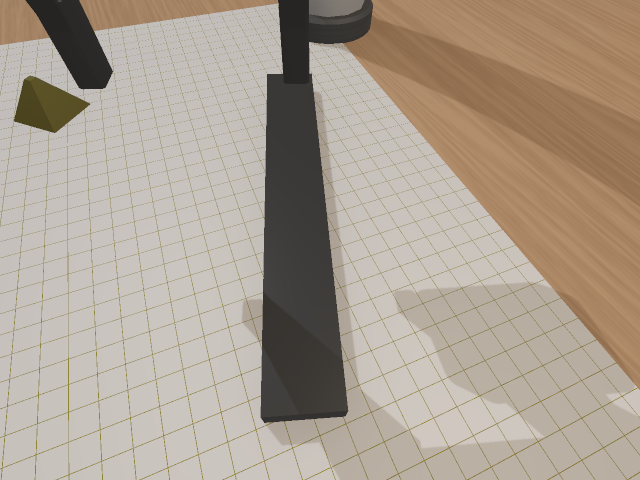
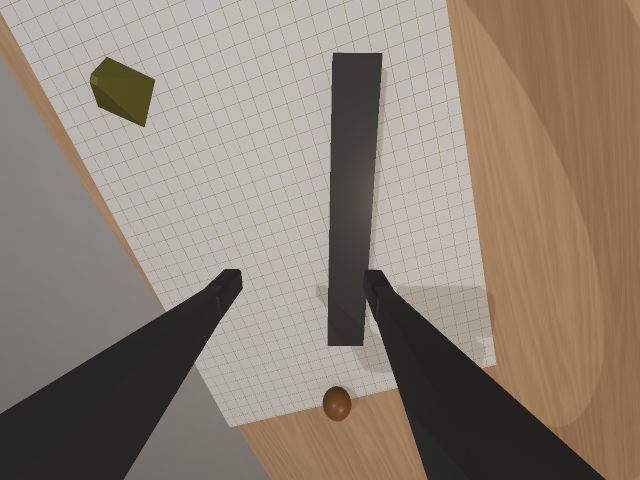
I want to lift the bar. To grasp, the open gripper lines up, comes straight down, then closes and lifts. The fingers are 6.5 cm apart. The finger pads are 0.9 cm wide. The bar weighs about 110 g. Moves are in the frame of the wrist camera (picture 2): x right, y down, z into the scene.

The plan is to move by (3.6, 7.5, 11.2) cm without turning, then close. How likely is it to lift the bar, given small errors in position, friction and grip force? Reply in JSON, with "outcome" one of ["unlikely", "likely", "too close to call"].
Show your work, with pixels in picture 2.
Open fingertips: (313, 334) and (378, 335)
Their height above the table: 0.5 cm
Way in: clear.
The fingers overlap it by 0.9 cm from their tips.
Width at the pads: 3.4 cm
Once gripped, the pads press on it head-on.
Weight: about 110 g
Center of mass: (349, 222), 11.7 cm horizontally from the middle of where it's gripped
The pads can hold that.
Answer: {"outcome": "likely"}

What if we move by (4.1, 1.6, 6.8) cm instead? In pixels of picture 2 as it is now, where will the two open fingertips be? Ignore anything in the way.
(318, 284) and (397, 285)

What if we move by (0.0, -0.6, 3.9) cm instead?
(260, 262) and (353, 262)

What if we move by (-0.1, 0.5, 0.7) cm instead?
(244, 285) and (359, 286)

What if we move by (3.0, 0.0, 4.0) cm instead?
(303, 269) and (394, 270)

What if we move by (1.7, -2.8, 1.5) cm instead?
(279, 228) and (387, 228)

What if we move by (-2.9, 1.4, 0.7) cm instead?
(195, 302) and (310, 303)

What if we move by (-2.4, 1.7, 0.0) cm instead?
(197, 310) and (317, 311)

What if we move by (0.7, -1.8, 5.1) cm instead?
(273, 243) and (359, 244)
